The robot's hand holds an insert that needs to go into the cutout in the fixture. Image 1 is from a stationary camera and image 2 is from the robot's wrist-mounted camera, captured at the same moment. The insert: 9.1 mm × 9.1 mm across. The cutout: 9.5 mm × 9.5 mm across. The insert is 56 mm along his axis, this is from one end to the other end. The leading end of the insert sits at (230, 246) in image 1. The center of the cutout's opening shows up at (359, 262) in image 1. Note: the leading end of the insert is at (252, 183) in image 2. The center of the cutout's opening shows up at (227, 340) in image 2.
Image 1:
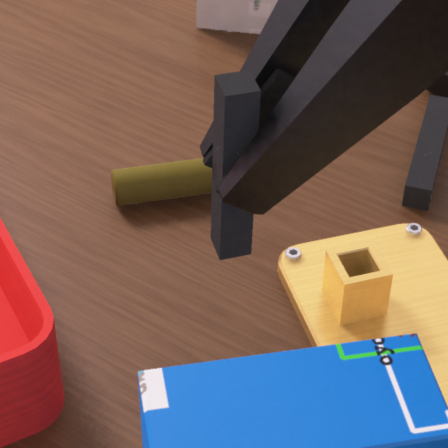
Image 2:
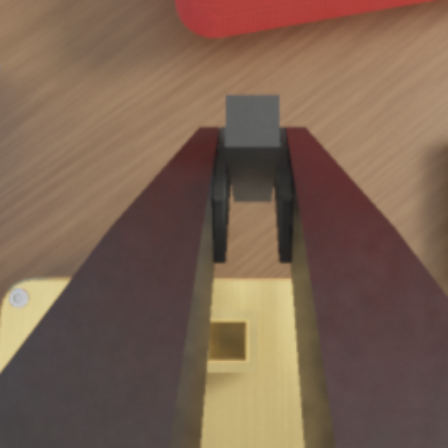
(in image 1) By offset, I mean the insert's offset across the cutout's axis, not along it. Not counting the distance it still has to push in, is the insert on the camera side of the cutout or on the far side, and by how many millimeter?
On the camera side, 8.7 mm.
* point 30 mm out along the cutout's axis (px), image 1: (369, 183)

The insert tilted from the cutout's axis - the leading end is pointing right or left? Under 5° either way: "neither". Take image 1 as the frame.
neither

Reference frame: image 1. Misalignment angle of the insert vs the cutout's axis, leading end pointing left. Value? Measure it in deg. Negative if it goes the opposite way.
1
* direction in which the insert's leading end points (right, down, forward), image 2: [0.00, 0.22, 0.98]
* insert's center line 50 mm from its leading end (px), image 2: (252, 129)
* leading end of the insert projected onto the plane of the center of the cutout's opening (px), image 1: (230, 273)
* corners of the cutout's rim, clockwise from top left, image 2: (208, 321), (246, 321), (246, 360), (207, 360)
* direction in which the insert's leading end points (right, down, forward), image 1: [-0.05, 0.75, 0.66]
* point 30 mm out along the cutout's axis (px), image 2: (225, 342)
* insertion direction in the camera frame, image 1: [-0.03, 0.76, 0.65]

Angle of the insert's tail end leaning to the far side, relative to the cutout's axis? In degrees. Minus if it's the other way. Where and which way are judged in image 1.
-1

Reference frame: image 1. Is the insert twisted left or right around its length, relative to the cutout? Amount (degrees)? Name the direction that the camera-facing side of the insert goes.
0°

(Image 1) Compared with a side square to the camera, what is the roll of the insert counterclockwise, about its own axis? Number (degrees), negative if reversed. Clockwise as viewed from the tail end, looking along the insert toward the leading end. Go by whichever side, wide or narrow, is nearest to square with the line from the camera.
18
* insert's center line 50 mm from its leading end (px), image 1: (236, 102)
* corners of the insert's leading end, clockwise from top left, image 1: (210, 238), (241, 232), (251, 254), (219, 260)
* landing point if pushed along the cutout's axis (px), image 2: (251, 191)

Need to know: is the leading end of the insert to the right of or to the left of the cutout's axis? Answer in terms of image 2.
right

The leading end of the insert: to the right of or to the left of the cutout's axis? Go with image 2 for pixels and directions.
right
